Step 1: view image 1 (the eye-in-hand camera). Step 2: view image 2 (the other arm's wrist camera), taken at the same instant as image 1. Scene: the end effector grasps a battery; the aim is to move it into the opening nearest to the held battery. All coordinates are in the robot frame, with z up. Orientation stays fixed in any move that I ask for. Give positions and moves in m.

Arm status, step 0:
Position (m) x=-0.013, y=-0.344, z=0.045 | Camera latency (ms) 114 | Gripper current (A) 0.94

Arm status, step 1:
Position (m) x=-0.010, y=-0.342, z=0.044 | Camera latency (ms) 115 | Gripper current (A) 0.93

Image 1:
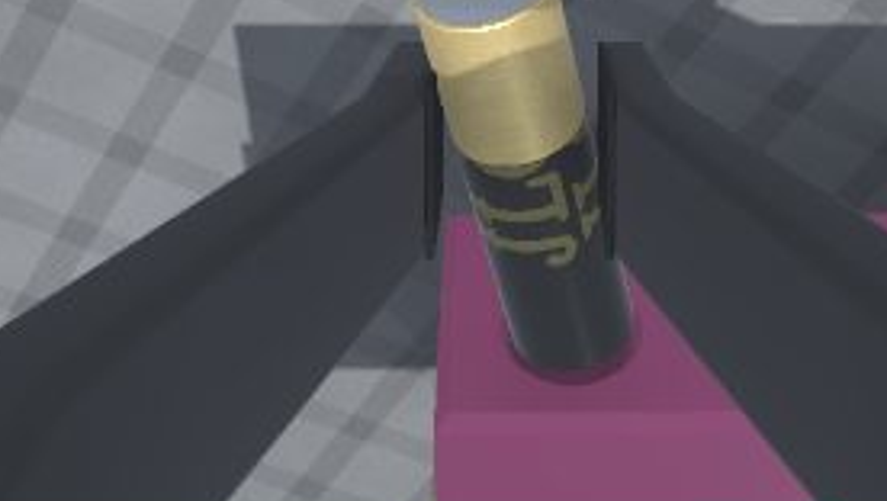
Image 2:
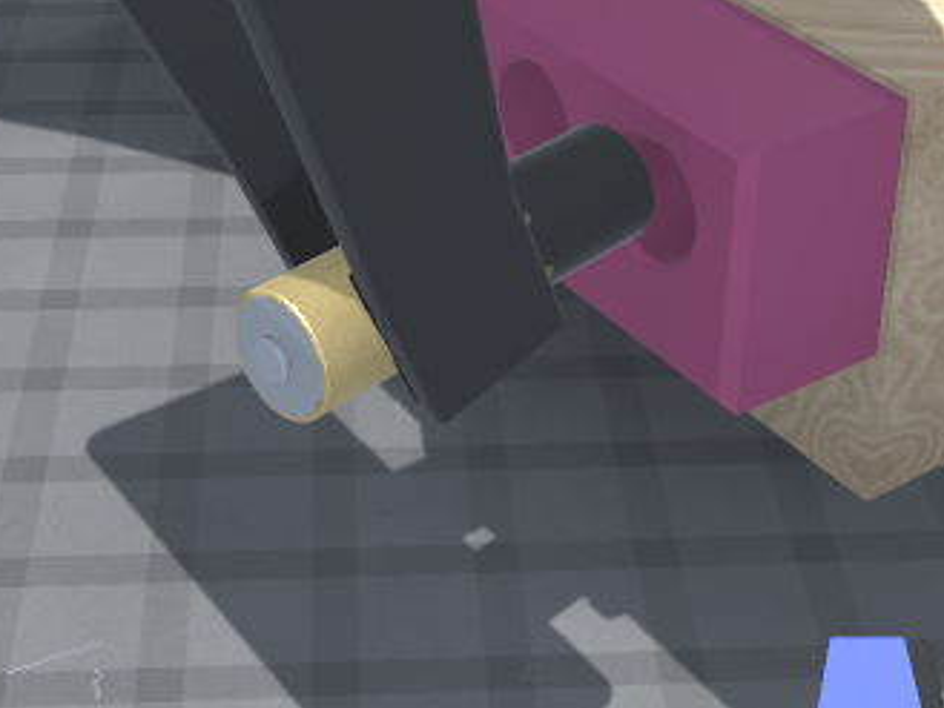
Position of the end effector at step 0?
x=-0.013, y=-0.344, z=0.045
